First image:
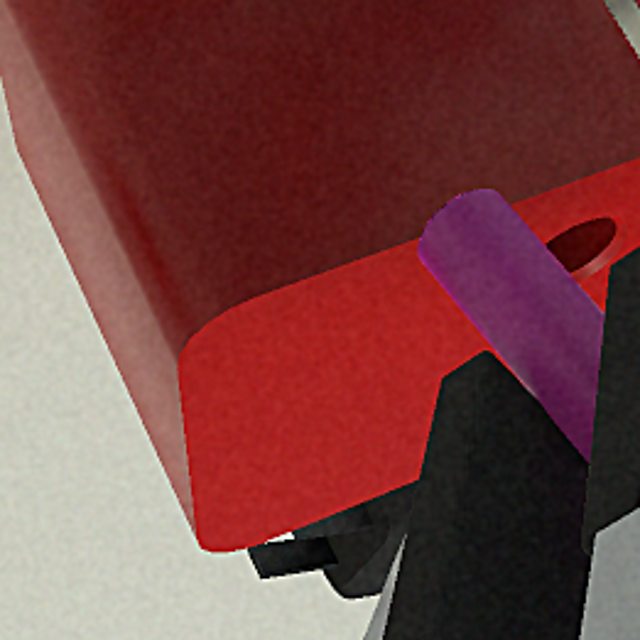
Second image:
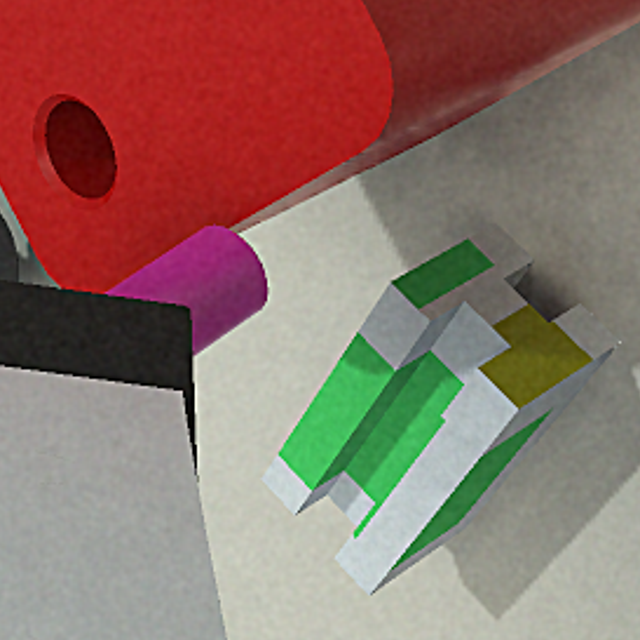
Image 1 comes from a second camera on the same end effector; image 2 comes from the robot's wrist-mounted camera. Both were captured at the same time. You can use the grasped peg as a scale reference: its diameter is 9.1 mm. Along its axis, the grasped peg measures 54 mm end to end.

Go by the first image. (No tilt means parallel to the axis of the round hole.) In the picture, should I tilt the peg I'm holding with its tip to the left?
No

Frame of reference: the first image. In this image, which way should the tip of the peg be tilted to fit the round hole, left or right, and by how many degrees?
Right, 10 degrees

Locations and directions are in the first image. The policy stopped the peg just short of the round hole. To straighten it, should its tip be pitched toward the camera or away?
Its tip should be pitched toward the camera.

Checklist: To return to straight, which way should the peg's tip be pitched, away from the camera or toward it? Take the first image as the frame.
The tip should be pitched 3° toward the camera.

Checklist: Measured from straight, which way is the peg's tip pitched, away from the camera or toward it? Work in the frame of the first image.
The tip is pitched 3° away from the camera.

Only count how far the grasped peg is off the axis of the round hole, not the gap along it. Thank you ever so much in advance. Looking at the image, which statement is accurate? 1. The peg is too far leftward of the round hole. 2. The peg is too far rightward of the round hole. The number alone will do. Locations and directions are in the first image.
1

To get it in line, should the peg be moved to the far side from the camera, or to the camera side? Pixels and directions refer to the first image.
To the far side from the camera, 21.9 mm.

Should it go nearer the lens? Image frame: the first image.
No
